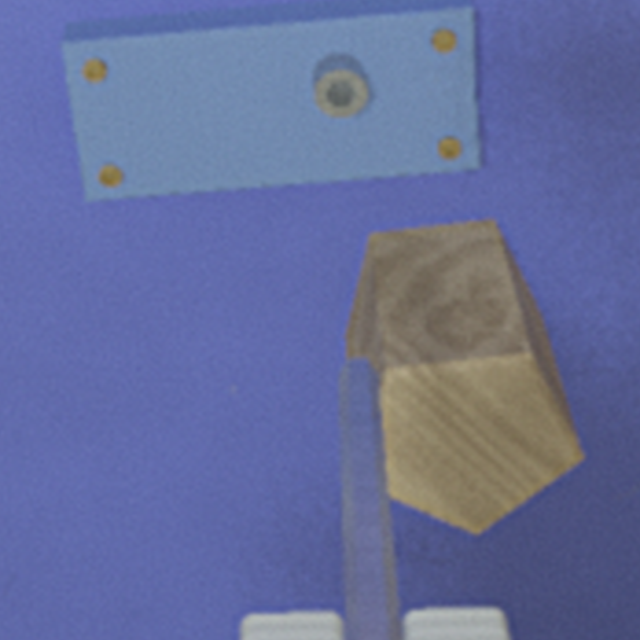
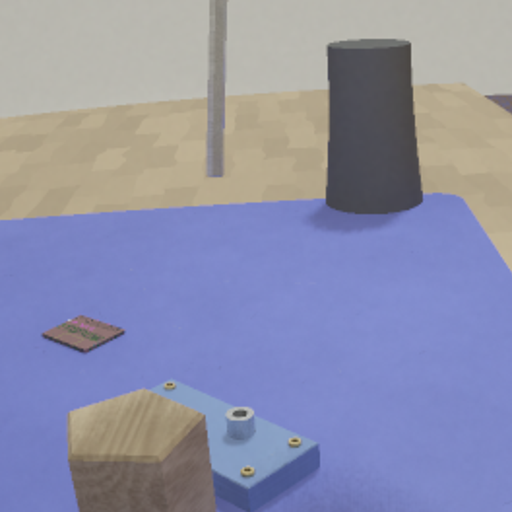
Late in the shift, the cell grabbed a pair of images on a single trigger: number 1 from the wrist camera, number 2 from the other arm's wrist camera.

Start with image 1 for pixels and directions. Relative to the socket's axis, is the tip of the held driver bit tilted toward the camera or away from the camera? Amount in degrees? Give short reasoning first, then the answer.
Tip at (358, 374)
30 mm back along its center line: (366, 509)
If it were straight, that would be at (374, 545)
The difference has a component of 34.1 px toward the camera
At about 7.36 px/mm, that's 34.1 / 7.36 = 4.6 mm
Its rear end leans asin(4.6 / 30) = 9° that way, so its tip points away from the camera
Final answer: away, 9°
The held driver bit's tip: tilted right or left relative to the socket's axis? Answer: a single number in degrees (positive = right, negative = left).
1
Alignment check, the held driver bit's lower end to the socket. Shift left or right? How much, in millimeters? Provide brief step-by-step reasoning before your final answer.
Tip at (358, 374), socket at (340, 94)
Gap along the axis ≈ 79.2 mm
Pushed straight in, it lands at (331, 94)
Its miss has a component of 9.5 px left
Scale that way ≈ 5.74 px/mm
Offset = 9.5 / 5.74 = 1.7 mm
Final answer: right, 1.7 mm
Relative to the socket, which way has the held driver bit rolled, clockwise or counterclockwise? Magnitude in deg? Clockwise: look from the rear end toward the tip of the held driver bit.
Hard to tell from this view: probably between 15° clockwise and 18° counterclockwise. A closer look or another angle would help.
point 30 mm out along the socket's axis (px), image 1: (350, 179)
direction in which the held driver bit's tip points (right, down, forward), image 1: [0.04, -0.23, 0.97]
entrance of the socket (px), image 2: (239, 413)
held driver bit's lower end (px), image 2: (214, 176)
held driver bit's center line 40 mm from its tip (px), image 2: (217, 39)
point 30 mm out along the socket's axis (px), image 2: (232, 330)
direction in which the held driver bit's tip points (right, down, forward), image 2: [-0.03, 0.96, 0.27]
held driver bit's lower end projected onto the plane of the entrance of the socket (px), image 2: (236, 411)
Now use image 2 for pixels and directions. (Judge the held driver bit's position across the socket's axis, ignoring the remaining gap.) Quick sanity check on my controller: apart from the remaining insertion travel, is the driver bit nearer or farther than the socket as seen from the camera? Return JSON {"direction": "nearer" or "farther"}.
{"direction": "farther"}
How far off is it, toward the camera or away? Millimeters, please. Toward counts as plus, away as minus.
-1.3 mm
